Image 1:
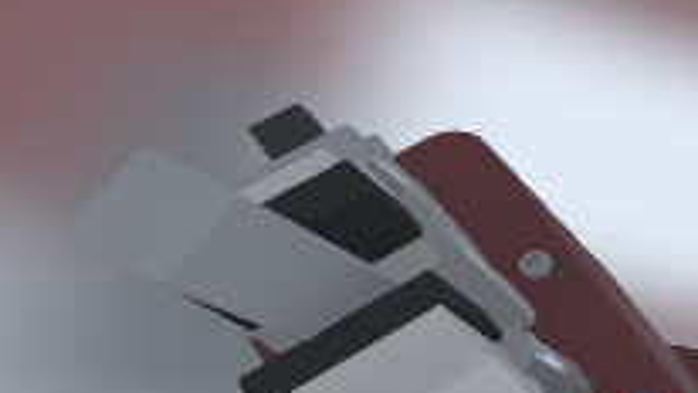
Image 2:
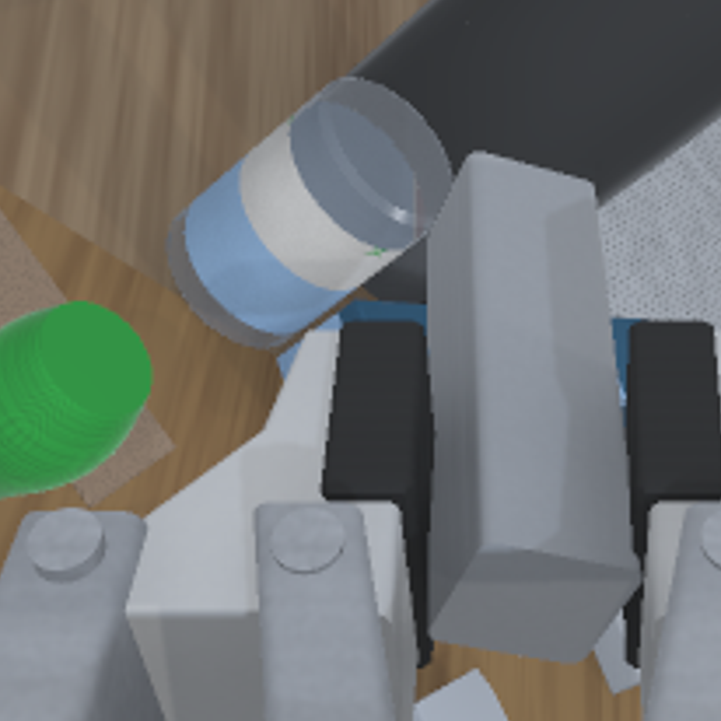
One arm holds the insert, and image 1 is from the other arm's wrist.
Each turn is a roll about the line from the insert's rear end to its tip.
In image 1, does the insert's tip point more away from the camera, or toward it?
Toward
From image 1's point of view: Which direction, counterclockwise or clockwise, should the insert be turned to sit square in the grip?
Clockwise
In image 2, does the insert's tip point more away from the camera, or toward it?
Away
